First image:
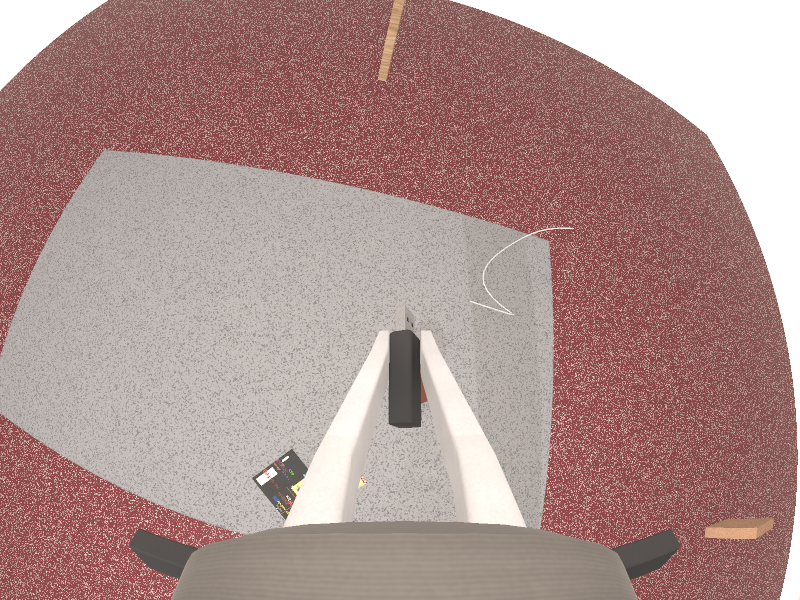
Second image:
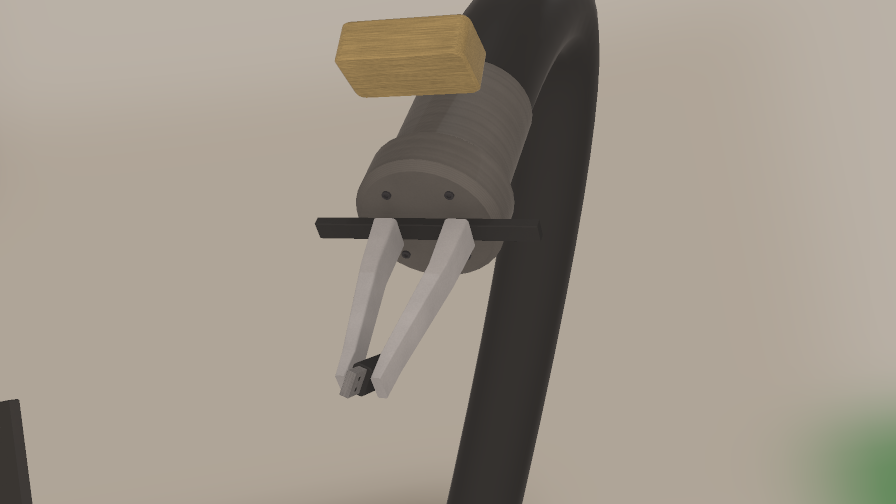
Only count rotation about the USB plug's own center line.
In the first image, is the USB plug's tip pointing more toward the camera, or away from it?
away
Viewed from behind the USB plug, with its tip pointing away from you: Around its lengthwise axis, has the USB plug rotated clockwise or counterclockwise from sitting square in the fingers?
counterclockwise
